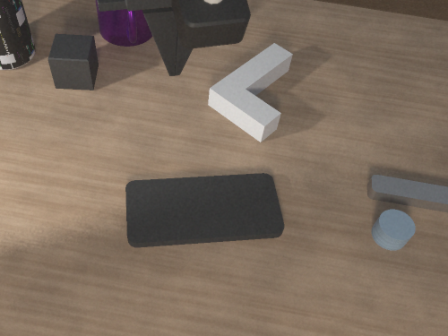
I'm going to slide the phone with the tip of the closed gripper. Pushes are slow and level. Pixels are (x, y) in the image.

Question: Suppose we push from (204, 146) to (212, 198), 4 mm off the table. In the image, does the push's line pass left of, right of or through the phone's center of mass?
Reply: Right of it

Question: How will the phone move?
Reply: It slides, and turns clockwise by about 5° (seen from above).
